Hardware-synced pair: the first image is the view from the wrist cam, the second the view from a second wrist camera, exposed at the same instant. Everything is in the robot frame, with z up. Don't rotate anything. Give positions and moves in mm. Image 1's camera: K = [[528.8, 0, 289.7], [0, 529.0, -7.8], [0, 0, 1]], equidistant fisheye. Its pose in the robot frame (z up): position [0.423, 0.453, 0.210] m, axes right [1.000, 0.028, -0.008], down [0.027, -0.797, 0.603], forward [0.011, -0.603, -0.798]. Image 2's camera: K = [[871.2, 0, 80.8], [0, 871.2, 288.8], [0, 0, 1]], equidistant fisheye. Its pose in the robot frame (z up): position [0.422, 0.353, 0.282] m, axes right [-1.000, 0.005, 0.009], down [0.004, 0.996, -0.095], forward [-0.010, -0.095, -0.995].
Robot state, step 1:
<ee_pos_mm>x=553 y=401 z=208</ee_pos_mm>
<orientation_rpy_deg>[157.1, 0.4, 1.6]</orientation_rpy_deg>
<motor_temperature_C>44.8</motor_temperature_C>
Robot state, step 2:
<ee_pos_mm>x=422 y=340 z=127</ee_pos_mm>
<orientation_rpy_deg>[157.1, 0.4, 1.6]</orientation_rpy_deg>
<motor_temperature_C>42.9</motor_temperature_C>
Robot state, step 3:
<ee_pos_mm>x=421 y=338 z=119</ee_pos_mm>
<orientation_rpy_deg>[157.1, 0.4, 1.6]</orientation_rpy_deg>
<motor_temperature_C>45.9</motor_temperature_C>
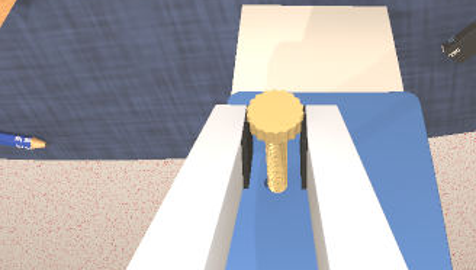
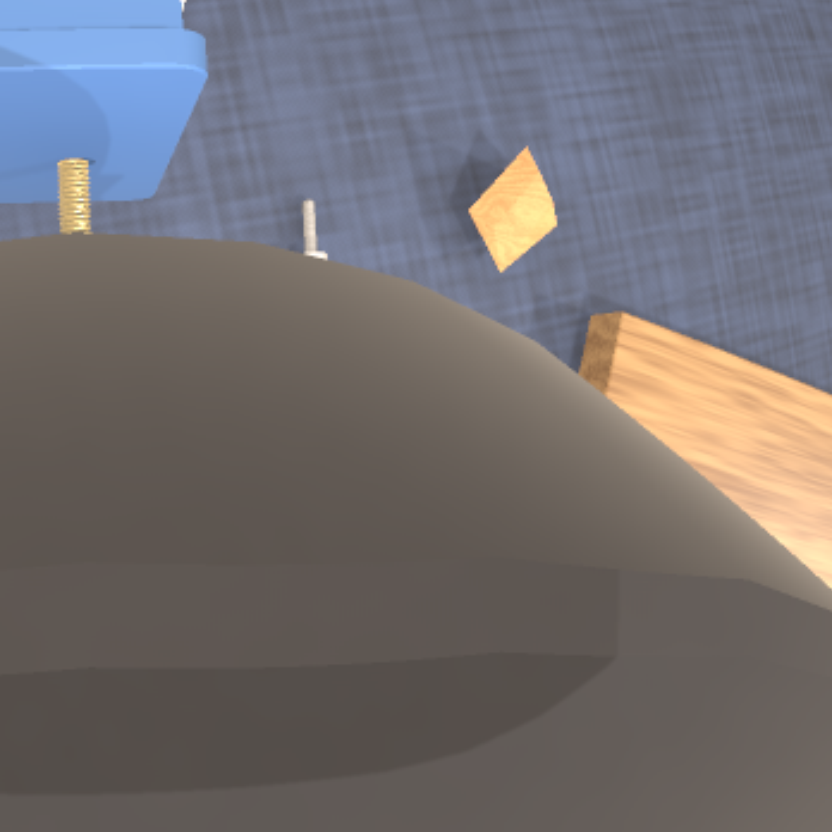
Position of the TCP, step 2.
x=422 y=340 z=127
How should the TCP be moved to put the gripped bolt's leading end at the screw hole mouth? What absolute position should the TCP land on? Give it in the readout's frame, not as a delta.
x=420 y=338 z=118
